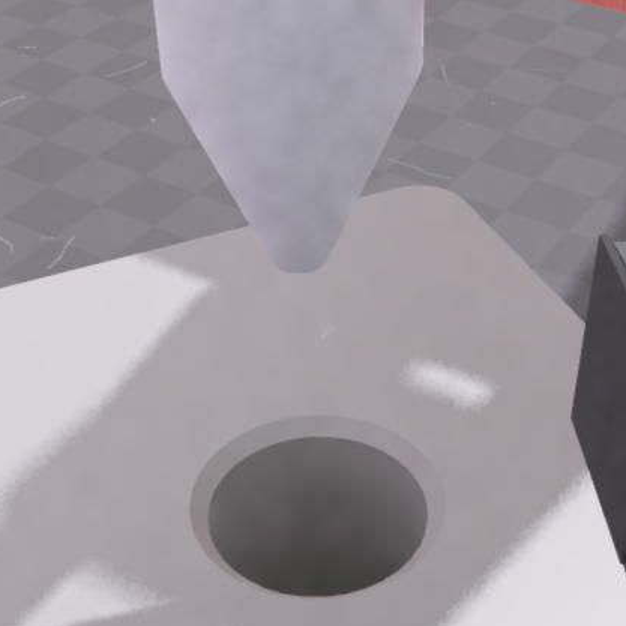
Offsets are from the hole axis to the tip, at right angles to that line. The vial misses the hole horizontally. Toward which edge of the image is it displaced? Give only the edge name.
left
